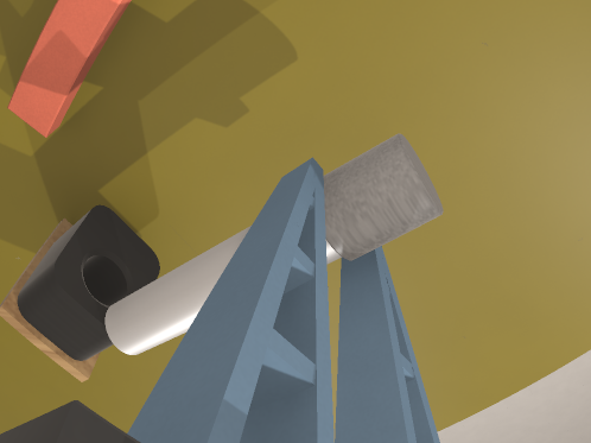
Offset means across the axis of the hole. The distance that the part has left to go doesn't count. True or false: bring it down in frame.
False

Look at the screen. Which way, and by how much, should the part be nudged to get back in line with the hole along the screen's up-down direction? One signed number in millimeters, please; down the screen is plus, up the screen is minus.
-16.5 mm

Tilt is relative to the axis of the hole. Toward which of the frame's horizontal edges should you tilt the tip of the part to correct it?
Toward the bottom edge

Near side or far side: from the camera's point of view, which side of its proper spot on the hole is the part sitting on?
Near side

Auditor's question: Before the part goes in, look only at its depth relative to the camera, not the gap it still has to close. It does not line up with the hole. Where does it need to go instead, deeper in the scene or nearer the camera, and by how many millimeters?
Deeper in the scene, 5.9 mm
